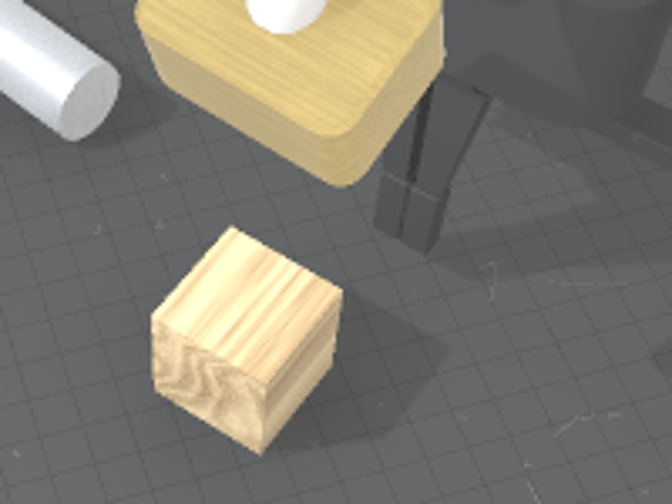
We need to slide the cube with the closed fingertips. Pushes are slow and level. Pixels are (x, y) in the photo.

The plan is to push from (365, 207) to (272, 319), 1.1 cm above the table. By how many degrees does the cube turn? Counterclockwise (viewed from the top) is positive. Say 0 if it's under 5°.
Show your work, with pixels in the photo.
In the photo, it goes mostly down.
The center of mass is at (245, 341). Projected to the push's height, it's at (244, 354).
The push's line passes through the center of mass.
Pushing down, through the center of mass, slides it with almost no turn.
Answer: 0
